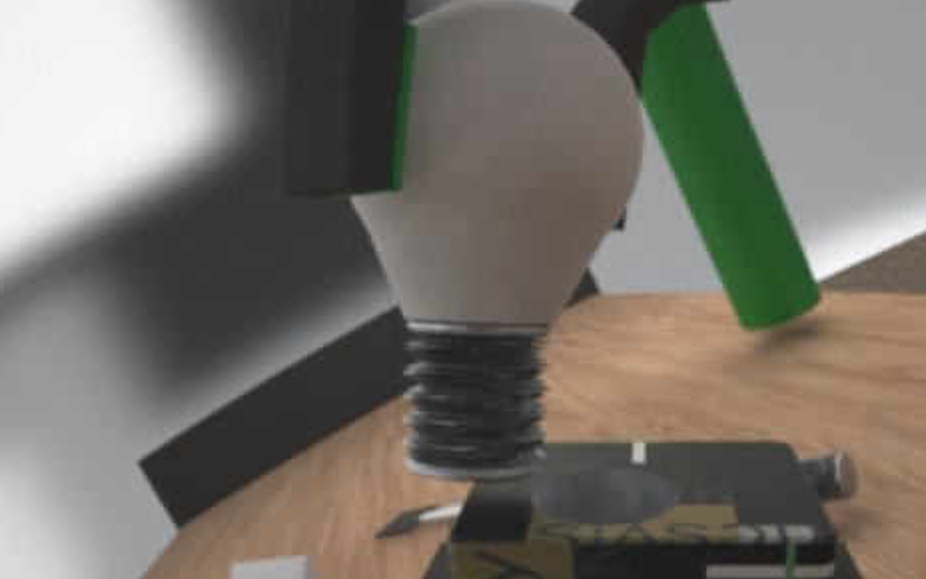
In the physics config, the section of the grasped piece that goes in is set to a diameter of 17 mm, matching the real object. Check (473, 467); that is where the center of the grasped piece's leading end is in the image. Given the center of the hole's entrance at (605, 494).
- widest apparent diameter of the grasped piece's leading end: 132 px
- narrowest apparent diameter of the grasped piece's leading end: 28 px
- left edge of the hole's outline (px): (531, 498)
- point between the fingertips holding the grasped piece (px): (477, 210)
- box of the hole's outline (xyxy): [531, 469, 678, 525]
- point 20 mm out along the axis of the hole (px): (602, 329)
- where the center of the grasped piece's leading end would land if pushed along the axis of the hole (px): (477, 505)
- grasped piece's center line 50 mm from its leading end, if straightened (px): (454, 22)

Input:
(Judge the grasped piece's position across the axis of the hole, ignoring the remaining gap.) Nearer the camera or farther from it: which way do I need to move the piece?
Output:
Farther from it.

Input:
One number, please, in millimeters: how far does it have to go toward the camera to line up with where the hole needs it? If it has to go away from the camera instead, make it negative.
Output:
-0.9 mm

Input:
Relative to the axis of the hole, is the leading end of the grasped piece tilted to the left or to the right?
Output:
left

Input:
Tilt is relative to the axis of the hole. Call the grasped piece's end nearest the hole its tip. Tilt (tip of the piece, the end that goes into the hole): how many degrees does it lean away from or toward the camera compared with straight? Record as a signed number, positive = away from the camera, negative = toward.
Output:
-8°
